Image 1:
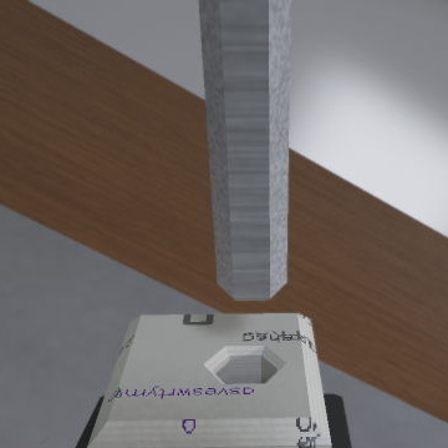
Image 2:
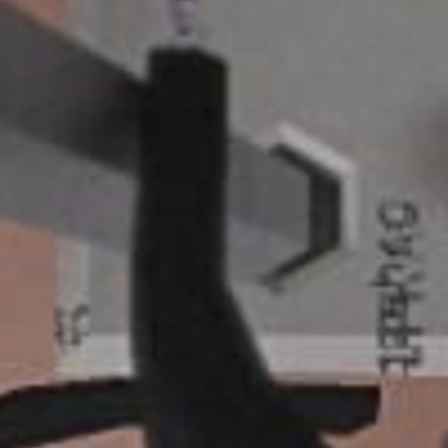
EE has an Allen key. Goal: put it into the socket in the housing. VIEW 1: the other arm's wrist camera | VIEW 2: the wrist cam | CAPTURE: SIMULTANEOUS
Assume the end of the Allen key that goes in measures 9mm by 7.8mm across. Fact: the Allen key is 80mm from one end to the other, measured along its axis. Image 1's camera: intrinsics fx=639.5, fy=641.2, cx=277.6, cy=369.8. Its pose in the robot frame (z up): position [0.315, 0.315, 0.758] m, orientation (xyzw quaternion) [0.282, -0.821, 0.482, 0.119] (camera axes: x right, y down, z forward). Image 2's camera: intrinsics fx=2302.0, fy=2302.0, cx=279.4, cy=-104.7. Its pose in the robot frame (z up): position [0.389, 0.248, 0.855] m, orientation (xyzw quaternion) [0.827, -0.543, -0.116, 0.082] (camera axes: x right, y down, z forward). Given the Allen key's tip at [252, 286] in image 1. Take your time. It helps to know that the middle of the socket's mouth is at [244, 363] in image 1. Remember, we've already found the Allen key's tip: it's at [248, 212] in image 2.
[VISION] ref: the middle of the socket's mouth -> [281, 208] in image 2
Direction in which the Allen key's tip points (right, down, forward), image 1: [0.00, 0.76, 0.65]
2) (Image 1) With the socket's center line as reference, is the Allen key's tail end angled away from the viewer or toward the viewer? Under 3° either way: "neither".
Toward
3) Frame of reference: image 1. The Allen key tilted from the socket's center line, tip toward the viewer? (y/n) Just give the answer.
No
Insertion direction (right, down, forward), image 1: [0.00, 0.85, 0.53]
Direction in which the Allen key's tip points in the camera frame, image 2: [0.19, 0.22, 0.96]
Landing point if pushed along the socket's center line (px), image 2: [260, 227]
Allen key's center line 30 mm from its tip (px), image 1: [245, 32]
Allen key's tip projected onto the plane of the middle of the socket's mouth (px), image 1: [253, 369]
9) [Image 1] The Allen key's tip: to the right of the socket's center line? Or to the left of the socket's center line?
Right
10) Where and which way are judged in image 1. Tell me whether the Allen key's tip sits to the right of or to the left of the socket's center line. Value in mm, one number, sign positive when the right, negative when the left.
+1.3
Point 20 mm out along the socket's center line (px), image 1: [240, 229]
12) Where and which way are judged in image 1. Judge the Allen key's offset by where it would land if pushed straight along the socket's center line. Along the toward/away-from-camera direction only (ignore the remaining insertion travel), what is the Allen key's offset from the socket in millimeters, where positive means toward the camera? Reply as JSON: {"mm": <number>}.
{"mm": 1.5}
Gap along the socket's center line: 12.8 mm
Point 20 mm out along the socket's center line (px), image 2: [265, 180]
